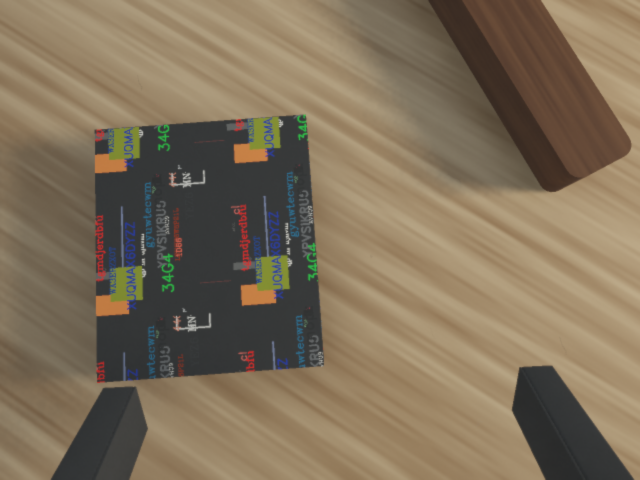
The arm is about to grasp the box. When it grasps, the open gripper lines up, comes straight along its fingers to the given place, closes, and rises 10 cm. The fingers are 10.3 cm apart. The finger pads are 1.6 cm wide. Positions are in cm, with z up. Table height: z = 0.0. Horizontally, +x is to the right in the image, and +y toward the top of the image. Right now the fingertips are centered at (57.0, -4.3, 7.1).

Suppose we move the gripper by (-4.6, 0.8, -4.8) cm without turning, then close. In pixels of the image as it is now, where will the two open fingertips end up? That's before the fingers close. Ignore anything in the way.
(67, 360) and (341, 346)

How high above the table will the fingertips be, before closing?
2.3 cm

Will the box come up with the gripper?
Yes.
